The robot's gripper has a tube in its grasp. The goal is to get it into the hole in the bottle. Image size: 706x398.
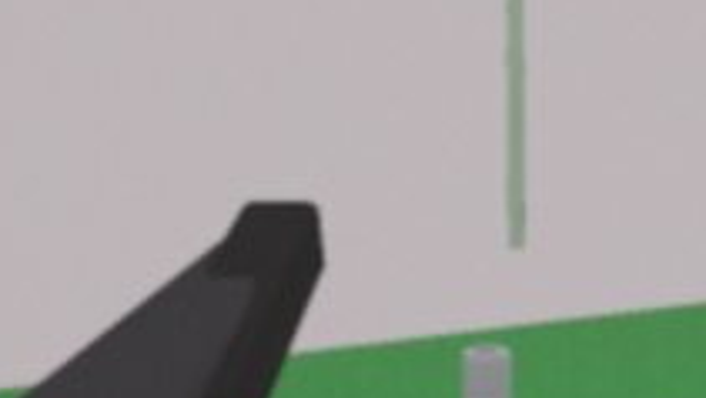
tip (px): (516, 248)
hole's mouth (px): (486, 350)
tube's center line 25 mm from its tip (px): (516, 148)
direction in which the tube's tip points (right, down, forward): [0.01, 1.00, -0.01]
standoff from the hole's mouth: 24.3 mm
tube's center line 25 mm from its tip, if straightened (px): (516, 148)
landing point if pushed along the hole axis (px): (517, 345)
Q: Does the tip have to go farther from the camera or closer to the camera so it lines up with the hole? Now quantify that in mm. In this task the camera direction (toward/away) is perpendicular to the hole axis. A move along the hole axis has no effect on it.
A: Unclear from this view: probably between 16.0 mm closer and 2.0 mm farther. I'd look again from closer, or from another side.
